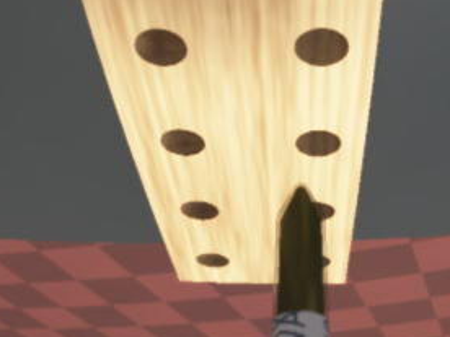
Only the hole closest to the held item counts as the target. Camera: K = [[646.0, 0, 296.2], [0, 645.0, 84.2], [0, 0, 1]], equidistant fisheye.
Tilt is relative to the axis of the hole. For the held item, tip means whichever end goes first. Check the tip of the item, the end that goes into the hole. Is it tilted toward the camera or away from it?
Away from it
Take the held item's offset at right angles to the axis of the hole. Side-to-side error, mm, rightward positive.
-4.5 mm
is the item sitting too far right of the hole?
no
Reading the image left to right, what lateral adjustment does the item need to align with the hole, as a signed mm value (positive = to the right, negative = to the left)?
+4.5 mm
